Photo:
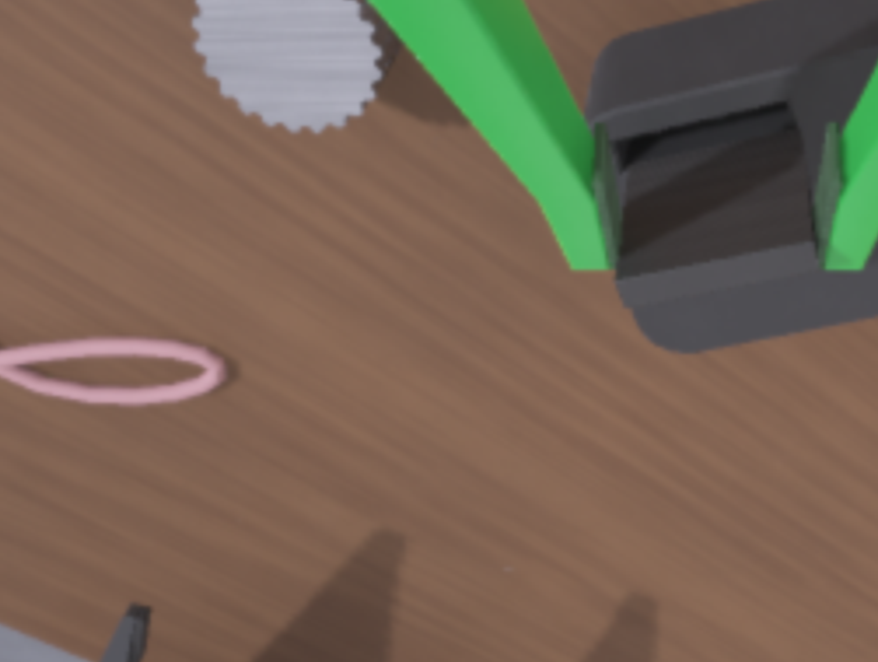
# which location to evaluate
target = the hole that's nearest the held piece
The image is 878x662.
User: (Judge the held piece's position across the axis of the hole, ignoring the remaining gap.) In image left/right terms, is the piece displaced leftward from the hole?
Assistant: No

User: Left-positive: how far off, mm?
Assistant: -2 mm

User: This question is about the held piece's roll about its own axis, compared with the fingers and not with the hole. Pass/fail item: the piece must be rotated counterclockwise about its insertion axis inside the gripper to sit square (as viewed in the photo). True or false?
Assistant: False

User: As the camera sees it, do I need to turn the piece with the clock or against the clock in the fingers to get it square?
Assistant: with

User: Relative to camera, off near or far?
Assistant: Far

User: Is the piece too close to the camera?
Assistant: No.
